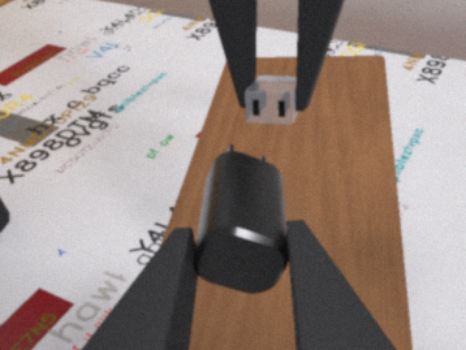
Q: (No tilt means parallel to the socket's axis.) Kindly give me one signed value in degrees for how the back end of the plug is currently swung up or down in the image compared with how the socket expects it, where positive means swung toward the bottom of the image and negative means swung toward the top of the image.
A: +5°
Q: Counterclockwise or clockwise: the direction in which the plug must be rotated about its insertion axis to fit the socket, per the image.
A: counterclockwise
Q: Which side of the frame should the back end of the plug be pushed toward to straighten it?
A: Left
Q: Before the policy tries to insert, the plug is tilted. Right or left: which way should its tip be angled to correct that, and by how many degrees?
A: Right, 13 degrees
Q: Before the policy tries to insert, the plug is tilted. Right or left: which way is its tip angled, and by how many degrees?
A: Left, 13 degrees
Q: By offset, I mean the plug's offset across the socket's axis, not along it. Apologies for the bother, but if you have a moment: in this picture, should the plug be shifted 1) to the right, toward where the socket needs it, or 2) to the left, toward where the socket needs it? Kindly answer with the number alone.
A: 2
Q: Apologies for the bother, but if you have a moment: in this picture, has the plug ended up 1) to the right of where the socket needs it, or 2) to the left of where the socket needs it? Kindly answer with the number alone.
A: 1
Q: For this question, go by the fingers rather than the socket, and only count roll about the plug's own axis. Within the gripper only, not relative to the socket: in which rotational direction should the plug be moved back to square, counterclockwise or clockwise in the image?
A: Counterclockwise
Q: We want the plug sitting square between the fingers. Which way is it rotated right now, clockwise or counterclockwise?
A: Right now it's rotated clockwise, by 27°.
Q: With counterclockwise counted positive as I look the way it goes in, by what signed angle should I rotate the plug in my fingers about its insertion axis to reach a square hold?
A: 27°
